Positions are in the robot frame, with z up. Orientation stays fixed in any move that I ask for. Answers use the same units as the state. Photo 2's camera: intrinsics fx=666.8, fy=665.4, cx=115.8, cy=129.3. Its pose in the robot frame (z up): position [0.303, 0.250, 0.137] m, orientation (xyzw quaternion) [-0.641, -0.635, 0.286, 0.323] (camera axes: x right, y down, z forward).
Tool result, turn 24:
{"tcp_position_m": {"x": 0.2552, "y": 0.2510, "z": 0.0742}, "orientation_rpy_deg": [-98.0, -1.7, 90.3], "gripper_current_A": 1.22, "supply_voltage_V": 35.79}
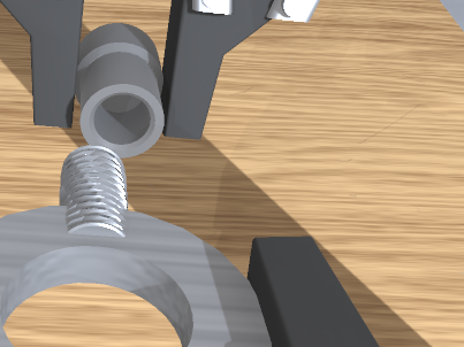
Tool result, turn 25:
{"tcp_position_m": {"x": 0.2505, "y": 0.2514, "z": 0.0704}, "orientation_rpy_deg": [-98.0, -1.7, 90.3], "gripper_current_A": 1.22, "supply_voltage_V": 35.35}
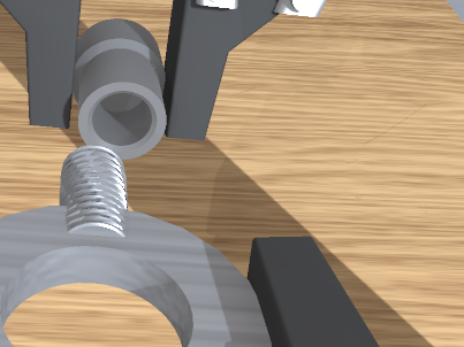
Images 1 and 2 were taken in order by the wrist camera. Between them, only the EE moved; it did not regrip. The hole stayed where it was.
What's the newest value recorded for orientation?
[-98.0, -1.7, 90.3]
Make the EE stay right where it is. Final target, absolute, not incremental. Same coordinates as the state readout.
{"x": 0.2505, "y": 0.2514, "z": 0.0704}
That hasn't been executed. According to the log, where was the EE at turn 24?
{"x": 0.2552, "y": 0.2510, "z": 0.0742}
